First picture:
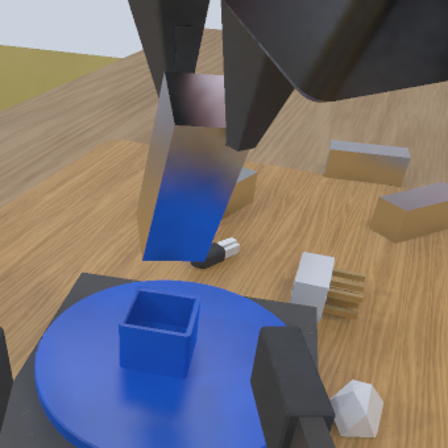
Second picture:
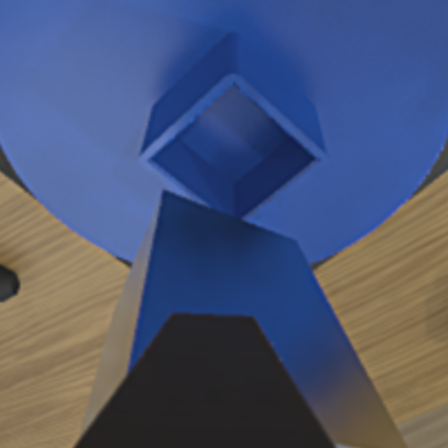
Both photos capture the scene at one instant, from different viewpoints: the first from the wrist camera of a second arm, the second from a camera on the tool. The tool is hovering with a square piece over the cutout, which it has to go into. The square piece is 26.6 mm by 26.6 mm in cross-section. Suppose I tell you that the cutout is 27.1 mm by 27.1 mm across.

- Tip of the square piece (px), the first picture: [169, 236]
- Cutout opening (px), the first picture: [161, 309]
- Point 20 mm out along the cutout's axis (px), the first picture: [162, 272]
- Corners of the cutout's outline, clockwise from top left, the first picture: [139, 289], [195, 297], [185, 332], [124, 322]
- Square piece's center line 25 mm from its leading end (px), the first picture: [181, 194]
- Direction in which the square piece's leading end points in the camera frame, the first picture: [-0.13, 0.52, 0.84]
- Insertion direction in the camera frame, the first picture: [0.00, 0.80, 0.61]
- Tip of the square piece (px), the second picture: [203, 277]
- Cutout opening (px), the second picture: [233, 161]
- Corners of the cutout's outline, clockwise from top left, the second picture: [150, 161], [232, 85], [316, 160], [233, 226]
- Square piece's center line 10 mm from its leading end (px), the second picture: [204, 298]
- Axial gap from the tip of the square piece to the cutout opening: 34.5 mm
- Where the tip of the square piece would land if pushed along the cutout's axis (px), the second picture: [209, 176]
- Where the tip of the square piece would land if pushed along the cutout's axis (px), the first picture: [166, 301]

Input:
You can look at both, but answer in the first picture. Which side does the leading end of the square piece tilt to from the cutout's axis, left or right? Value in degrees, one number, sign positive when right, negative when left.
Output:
-9

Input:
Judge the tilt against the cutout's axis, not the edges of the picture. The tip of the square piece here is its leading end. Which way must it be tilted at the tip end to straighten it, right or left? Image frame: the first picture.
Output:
right

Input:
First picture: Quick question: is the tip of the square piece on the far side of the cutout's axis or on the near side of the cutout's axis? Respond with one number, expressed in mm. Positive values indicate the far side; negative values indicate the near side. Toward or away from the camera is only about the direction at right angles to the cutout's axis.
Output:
6.5

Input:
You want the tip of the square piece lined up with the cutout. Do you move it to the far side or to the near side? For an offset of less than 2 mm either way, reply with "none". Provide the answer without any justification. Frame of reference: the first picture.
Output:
Near side

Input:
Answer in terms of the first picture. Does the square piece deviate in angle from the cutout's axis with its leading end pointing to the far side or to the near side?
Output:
Far side

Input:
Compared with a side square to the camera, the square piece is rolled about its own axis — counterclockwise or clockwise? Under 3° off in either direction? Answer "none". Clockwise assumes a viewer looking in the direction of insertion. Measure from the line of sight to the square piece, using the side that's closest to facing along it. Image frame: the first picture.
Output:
Counterclockwise

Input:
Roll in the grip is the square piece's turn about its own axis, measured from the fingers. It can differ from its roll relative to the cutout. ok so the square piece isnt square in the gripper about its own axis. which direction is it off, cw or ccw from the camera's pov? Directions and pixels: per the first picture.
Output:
cw

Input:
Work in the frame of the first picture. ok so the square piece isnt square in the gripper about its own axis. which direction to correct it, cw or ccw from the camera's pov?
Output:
ccw

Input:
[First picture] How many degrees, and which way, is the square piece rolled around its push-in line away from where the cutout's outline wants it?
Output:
21° counterclockwise.

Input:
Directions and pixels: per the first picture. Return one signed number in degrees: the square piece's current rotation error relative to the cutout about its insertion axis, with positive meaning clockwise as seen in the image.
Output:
-21

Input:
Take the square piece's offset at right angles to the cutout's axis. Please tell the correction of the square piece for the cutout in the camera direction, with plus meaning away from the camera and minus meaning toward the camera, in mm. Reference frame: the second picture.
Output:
-4.4 mm

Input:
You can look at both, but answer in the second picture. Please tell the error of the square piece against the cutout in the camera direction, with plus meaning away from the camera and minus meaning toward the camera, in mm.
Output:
+4.4 mm
